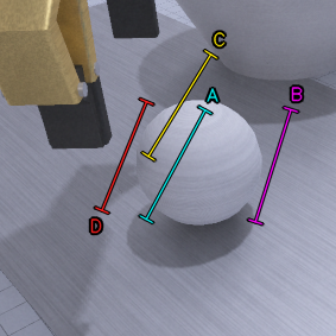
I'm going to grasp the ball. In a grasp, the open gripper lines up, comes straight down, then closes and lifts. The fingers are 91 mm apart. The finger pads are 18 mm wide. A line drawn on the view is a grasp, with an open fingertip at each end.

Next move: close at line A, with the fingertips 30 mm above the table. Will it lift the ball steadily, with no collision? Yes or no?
Yes
